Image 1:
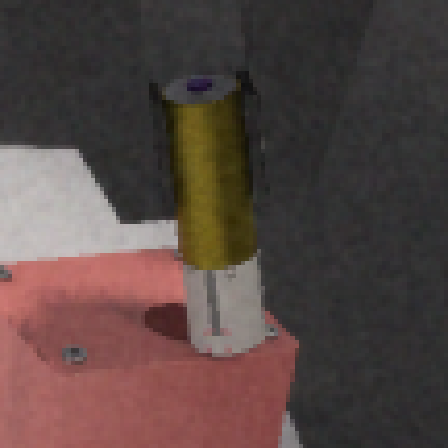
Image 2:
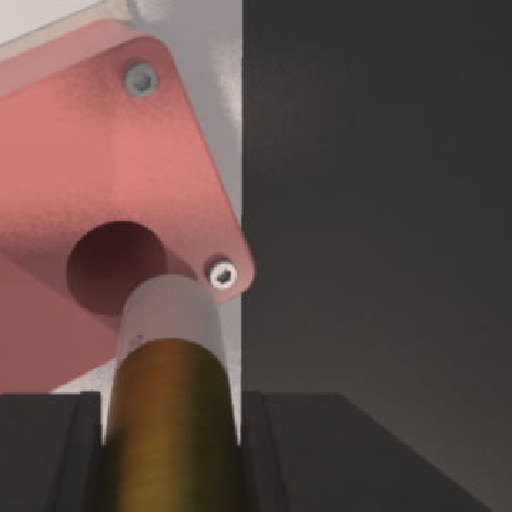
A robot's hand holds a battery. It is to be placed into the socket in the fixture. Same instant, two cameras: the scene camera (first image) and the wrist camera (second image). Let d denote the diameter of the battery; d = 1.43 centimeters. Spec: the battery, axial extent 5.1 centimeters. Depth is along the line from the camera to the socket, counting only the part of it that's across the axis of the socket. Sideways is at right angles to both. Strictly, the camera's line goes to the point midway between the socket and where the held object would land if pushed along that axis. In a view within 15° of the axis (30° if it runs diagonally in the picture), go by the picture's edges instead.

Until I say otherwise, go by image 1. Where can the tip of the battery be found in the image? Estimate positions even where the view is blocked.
x=228, y=337

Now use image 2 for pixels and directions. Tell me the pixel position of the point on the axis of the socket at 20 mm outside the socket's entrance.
x=148, y=345

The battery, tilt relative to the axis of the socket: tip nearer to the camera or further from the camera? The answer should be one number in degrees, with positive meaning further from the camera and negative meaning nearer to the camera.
+7

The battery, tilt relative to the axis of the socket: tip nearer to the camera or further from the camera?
Further

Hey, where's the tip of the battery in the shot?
x=171, y=318

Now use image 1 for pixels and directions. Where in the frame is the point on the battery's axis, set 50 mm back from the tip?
x=199, y=88

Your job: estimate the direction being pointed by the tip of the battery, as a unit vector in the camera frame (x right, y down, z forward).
[0.13, 0.90, 0.41]

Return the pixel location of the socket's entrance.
x=182, y=322

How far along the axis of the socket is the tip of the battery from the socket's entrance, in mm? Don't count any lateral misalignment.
1.8 mm

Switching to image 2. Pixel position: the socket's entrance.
x=117, y=269

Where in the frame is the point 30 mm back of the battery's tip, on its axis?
x=171, y=467

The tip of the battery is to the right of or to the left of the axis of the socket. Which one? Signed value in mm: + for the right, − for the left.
+4.1

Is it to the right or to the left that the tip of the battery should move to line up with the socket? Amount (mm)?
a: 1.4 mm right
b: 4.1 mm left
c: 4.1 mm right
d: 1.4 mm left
b

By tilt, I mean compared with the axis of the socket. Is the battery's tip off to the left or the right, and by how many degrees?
The right, 13°

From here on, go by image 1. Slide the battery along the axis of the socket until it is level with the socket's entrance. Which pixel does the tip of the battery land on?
x=227, y=346

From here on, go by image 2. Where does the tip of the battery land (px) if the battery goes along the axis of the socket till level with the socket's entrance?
x=168, y=312

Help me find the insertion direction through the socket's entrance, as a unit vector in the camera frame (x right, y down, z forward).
[-0.25, -0.23, 0.94]

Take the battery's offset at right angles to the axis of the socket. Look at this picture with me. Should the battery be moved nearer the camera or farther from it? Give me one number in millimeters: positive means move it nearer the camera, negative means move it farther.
+10.2 mm

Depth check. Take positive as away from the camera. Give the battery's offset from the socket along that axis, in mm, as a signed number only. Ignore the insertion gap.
+10.2
